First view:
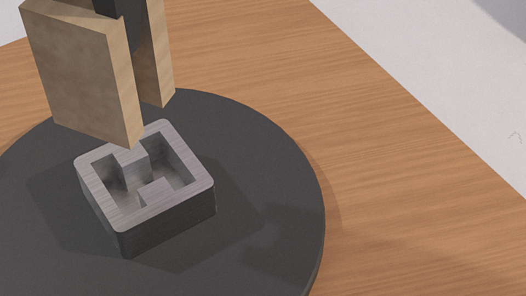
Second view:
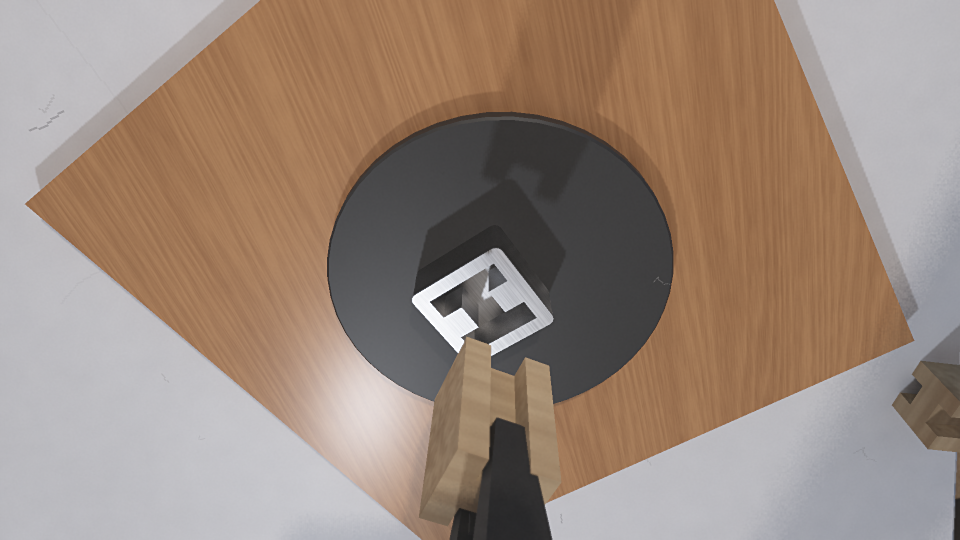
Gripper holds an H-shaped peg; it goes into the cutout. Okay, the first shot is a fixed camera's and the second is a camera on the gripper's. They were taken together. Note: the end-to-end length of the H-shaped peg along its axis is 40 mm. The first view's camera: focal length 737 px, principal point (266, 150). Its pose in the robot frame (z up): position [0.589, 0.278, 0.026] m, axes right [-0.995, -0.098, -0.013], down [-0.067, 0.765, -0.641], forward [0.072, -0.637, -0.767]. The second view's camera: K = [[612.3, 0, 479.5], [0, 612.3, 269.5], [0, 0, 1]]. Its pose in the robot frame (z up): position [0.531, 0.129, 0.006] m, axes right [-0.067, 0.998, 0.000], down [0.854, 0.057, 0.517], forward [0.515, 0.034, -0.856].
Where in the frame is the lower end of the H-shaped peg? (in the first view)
(116, 107)
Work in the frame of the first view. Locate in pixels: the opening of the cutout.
(142, 171)
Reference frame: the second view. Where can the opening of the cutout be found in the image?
(483, 309)
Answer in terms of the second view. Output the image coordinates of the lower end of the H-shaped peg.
(490, 382)
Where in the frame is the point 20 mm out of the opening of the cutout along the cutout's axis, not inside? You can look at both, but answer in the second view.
(483, 348)
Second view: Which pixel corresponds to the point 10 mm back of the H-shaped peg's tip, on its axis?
(490, 407)
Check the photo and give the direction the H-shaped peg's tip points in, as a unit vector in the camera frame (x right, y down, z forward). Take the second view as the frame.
[0.03, -0.51, 0.86]
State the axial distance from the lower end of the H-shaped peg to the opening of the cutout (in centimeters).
3.2
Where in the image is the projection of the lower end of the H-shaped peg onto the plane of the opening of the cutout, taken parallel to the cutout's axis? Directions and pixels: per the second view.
(489, 316)
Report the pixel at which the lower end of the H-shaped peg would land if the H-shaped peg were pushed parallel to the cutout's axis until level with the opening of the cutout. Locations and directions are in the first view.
(133, 176)
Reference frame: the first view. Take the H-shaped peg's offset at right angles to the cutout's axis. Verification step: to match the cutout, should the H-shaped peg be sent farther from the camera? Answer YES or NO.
YES
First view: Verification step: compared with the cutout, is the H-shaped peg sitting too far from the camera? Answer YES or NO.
NO
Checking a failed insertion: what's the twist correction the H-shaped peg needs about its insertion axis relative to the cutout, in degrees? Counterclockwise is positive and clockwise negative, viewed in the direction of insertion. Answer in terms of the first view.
-33°
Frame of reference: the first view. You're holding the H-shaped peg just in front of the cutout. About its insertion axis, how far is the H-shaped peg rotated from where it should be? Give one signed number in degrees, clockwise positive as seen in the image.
-33°
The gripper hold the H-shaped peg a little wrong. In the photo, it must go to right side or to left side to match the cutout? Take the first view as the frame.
Right side
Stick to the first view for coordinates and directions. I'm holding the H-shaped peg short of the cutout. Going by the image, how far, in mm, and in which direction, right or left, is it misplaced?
3 mm, left
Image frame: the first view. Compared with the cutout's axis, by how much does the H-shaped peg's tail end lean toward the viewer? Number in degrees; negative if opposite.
-1
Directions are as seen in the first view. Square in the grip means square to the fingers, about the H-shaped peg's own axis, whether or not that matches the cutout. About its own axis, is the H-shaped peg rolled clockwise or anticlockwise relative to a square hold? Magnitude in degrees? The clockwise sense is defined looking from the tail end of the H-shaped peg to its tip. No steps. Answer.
0°
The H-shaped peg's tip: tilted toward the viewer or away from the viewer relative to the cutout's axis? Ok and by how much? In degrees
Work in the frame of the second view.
1° away
